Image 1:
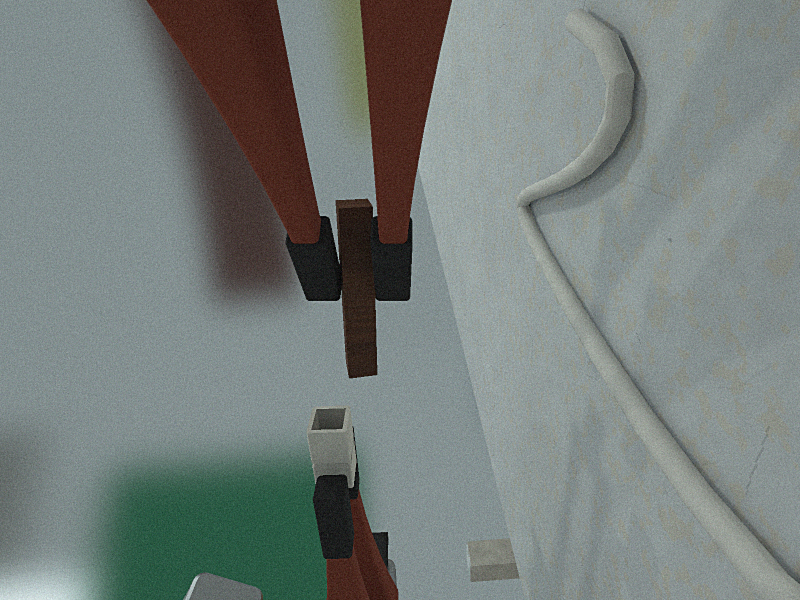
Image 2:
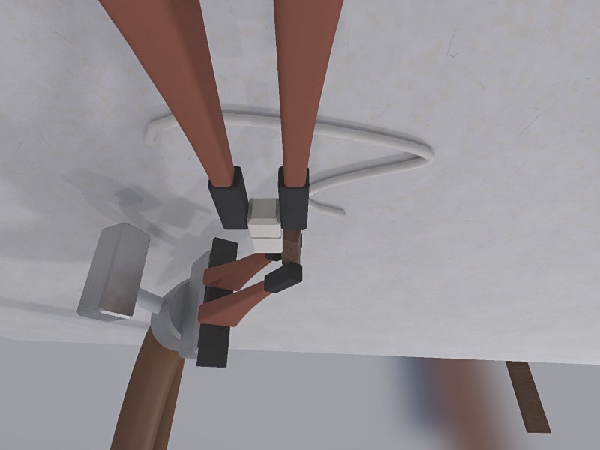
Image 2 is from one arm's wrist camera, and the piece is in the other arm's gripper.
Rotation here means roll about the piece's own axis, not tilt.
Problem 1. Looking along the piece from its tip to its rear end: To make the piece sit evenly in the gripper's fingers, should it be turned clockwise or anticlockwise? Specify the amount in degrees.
anticlockwise, 12.2°
